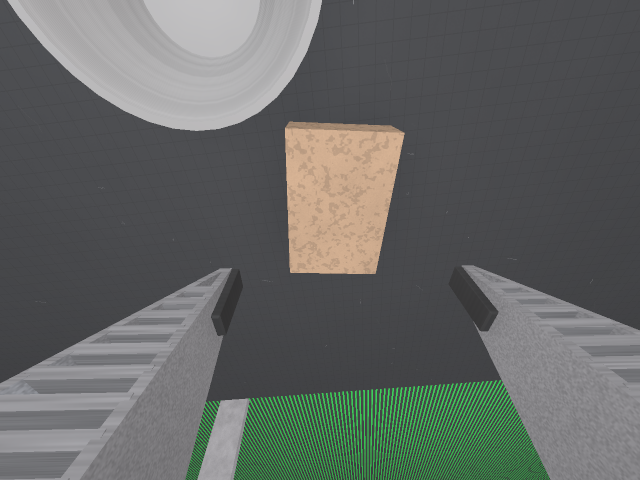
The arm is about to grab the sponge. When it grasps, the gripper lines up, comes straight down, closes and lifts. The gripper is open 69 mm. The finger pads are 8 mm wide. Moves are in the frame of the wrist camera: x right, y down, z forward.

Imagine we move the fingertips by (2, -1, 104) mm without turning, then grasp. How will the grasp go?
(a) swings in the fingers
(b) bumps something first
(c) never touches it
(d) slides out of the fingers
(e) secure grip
e

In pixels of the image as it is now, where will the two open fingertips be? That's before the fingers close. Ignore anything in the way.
(289, 254) and (380, 253)

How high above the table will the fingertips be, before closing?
7 mm
